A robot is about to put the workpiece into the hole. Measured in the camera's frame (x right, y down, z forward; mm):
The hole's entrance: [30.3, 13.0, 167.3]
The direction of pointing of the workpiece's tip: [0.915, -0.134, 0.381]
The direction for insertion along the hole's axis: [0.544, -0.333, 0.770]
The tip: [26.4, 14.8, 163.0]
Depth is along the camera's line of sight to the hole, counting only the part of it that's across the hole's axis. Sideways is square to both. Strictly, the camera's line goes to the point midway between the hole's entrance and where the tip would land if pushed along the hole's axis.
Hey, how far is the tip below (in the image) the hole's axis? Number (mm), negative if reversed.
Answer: -0.6
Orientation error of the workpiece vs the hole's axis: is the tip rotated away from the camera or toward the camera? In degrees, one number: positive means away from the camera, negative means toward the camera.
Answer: -19.4
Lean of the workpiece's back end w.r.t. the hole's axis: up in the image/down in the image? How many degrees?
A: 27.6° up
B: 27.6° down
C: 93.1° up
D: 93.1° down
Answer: A
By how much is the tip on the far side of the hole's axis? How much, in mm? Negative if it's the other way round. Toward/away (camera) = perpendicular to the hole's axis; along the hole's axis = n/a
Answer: 0.4
